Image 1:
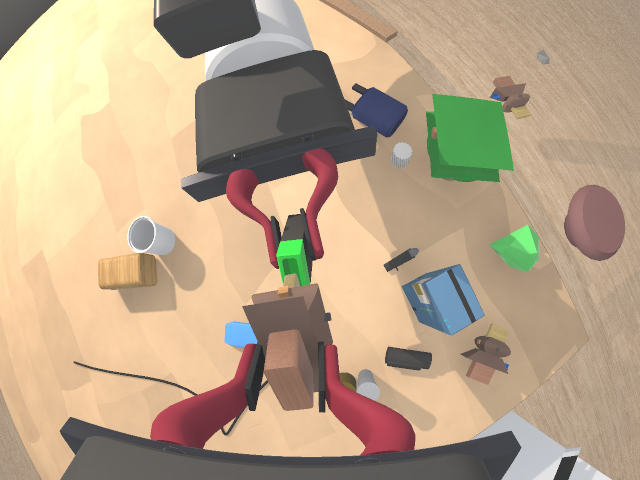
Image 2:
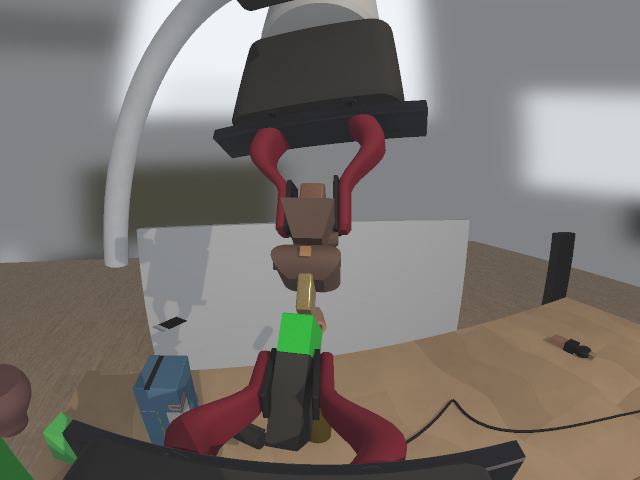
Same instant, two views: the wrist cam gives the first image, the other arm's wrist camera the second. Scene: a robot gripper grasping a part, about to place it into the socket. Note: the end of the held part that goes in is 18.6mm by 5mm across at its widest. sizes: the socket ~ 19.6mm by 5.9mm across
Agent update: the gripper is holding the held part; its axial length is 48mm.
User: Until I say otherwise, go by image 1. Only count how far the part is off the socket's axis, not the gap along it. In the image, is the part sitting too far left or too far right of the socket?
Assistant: Right

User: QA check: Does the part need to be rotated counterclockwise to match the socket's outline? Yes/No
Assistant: No

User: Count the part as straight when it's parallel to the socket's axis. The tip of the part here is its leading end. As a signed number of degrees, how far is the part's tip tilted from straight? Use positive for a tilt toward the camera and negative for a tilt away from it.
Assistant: -2°

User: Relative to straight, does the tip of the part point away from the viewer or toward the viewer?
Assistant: away

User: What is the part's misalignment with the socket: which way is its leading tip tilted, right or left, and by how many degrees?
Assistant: Left, 3 degrees

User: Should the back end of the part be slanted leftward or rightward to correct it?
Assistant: It should be slanted leftward.

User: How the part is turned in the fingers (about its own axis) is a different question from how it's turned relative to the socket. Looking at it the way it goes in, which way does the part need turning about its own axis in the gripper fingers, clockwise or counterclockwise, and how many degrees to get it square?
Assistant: 11° clockwise

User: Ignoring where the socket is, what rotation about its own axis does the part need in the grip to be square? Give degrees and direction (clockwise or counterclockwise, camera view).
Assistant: 11° clockwise

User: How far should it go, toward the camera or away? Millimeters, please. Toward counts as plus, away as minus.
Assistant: +3.9 mm

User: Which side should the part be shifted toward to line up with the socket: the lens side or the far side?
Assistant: the lens side
